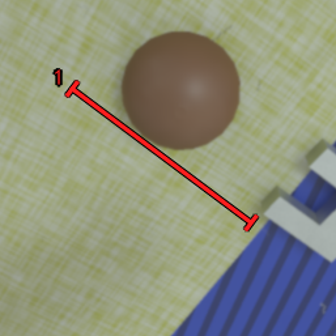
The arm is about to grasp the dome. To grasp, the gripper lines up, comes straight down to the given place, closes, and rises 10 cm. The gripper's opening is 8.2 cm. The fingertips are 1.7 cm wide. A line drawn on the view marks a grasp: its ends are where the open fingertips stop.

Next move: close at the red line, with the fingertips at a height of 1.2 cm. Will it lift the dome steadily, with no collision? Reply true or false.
false
